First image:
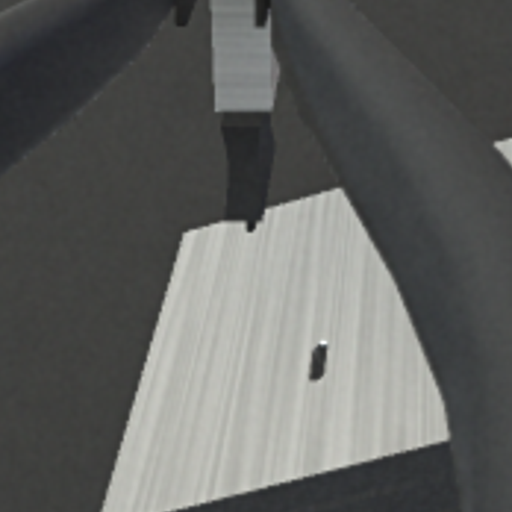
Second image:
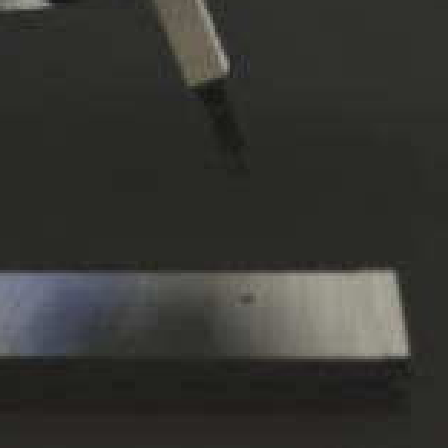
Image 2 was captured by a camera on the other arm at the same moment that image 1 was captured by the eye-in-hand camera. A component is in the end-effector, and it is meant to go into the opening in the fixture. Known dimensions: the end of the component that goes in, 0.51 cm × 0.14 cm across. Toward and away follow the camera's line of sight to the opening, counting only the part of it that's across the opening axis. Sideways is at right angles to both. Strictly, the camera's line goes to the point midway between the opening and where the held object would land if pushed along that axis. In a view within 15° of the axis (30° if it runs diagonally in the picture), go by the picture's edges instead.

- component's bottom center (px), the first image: (252, 219)
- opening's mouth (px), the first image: (317, 361)
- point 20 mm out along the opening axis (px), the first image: (263, 242)
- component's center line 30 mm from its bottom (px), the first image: (245, 5)
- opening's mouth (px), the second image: (247, 297)
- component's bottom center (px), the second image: (245, 169)
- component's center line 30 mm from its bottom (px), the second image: (183, 13)
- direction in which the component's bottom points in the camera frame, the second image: [0.38, 0.90, 0.20]
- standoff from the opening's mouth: 23.8 mm
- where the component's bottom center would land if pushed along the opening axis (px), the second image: (247, 297)
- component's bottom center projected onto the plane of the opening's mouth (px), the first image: (317, 361)
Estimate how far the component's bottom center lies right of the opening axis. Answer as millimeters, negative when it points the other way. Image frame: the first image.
-0.1
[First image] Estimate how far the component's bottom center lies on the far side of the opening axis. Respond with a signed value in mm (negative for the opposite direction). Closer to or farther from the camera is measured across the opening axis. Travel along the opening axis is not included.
-0.1
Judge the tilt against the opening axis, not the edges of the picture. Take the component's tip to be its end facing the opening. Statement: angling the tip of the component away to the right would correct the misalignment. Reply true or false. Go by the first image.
true
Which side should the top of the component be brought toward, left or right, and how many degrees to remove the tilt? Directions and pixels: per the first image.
Left, 19.1°
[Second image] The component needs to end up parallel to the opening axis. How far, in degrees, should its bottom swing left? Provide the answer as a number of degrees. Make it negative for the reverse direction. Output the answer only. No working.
19.5
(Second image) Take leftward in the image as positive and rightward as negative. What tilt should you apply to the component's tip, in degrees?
19.5°
